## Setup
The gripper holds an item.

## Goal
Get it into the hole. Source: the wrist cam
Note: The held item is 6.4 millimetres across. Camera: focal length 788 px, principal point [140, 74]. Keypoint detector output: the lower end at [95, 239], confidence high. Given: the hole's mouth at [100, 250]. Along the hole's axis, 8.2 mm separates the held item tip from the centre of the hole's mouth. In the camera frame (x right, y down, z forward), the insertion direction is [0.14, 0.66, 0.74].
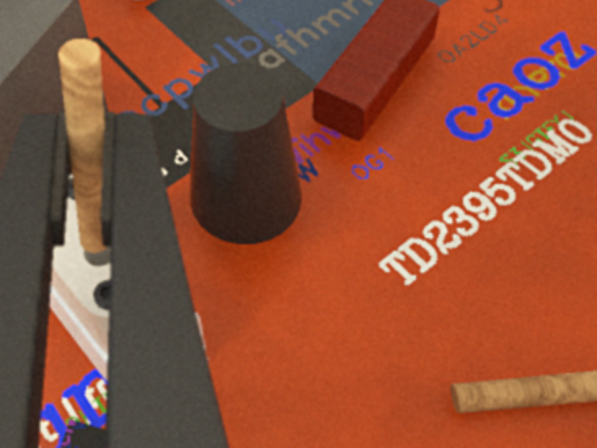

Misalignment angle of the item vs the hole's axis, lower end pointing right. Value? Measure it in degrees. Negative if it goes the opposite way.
-7.6

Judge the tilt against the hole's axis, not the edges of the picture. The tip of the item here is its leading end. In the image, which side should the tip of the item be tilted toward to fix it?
Right

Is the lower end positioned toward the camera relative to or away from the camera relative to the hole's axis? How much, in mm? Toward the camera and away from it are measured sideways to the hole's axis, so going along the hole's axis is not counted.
1.9 mm toward

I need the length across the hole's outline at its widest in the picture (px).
35

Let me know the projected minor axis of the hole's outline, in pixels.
30

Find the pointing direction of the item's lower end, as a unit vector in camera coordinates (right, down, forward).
[0.00, 0.67, 0.74]

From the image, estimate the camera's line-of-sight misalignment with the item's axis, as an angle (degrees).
30.4

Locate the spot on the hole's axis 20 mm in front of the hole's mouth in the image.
[82, 201]

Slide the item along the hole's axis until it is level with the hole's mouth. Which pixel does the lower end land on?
[101, 258]

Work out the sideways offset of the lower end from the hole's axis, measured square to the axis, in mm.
1.9
